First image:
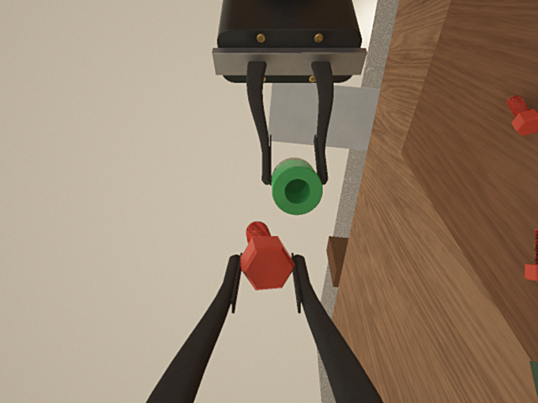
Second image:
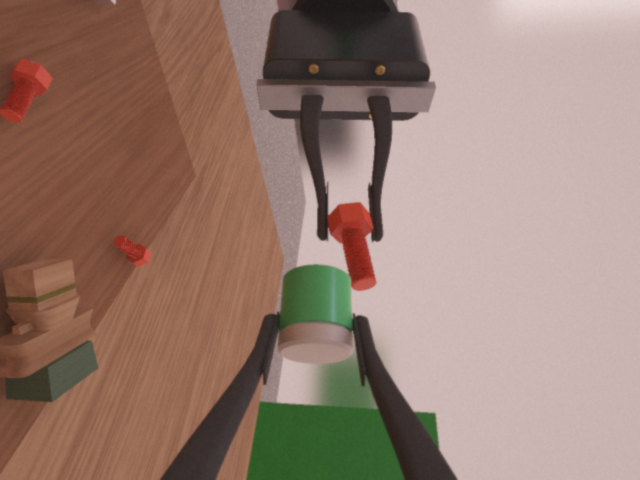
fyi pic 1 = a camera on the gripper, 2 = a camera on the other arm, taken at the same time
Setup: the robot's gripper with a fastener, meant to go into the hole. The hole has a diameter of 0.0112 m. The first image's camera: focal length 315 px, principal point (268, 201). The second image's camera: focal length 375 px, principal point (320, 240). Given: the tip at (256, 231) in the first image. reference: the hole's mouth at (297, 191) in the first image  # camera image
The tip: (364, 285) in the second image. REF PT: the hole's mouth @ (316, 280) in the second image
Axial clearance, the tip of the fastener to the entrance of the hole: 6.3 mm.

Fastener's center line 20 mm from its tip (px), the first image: (263, 251)
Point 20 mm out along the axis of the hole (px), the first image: (302, 205)
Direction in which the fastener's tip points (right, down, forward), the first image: [-0.16, -0.29, 0.94]
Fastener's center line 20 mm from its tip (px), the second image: (353, 240)
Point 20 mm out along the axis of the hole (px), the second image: (317, 229)
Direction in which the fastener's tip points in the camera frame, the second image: [0.14, 0.83, -0.53]
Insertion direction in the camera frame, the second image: [-0.01, 0.84, -0.55]
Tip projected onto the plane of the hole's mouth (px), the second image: (365, 301)
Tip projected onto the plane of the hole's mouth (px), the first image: (257, 225)

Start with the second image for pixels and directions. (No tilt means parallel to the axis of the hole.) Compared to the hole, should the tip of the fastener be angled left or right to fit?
Left.

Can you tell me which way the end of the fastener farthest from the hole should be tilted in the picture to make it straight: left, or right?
Right

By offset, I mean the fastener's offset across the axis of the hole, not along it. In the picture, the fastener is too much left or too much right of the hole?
Too much right

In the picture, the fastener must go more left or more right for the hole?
More left

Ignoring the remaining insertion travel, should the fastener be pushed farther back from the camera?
No.

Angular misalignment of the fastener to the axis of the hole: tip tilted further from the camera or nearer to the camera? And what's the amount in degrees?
1° further

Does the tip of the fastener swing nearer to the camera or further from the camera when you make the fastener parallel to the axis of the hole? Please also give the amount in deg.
1° nearer

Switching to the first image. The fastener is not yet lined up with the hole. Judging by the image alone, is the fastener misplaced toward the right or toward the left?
Toward the left

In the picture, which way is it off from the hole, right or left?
left
